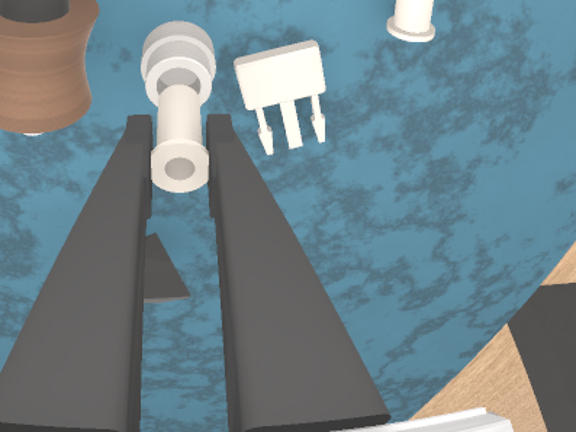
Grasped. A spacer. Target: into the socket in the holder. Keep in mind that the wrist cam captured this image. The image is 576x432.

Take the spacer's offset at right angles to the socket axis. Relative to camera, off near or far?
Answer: Far
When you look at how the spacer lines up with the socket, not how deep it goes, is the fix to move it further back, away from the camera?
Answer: No
